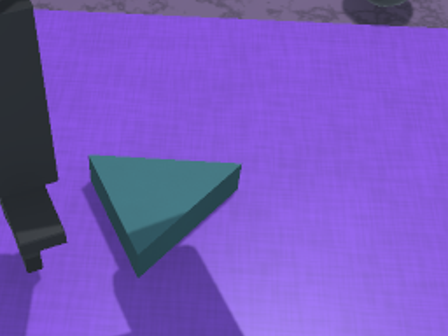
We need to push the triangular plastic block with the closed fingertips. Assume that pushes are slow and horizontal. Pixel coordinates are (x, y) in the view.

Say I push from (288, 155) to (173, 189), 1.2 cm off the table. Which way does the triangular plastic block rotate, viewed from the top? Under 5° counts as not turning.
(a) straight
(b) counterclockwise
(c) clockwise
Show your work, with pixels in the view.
In the view, it goes mostly left.
The center of mass is at (156, 202). Projected to the push's height, it's at (156, 195).
The push's line passes through the center of mass.
Pushing left, through the center of mass, slides it with almost no turn.
Answer: a
